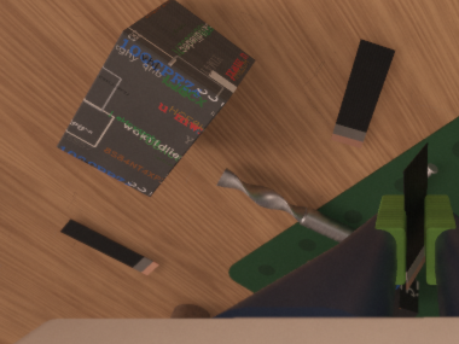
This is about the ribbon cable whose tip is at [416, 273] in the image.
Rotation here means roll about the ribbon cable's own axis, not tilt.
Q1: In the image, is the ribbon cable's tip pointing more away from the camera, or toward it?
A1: Away

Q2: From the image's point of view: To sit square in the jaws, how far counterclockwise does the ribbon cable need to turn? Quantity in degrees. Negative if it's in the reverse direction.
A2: 27.3

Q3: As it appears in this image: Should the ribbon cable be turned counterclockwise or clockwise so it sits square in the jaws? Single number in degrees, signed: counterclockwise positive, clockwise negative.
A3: 27.3
